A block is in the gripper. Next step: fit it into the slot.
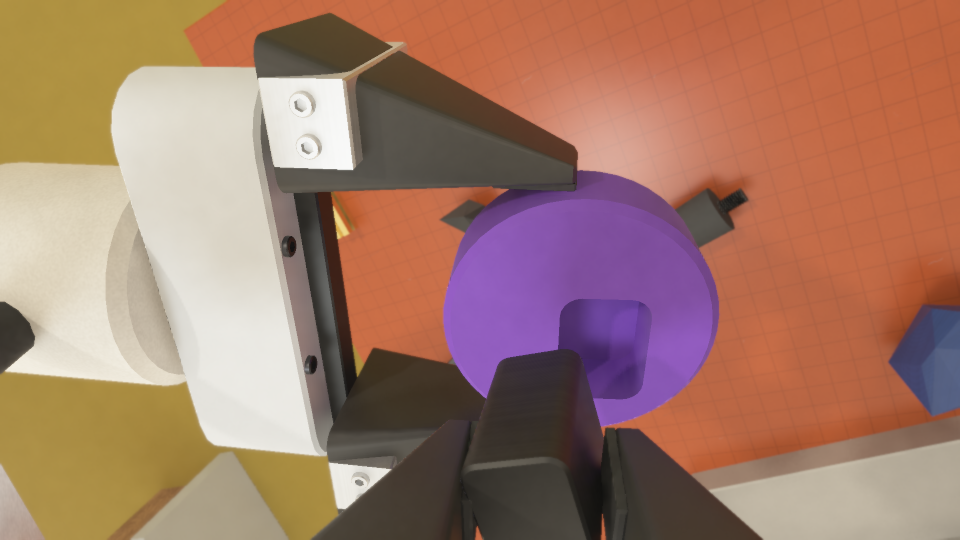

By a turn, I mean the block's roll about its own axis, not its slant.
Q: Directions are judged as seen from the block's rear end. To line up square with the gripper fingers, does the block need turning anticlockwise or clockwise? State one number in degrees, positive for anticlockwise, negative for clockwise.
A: -17
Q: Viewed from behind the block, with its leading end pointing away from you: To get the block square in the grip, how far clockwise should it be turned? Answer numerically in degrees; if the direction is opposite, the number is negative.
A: 17
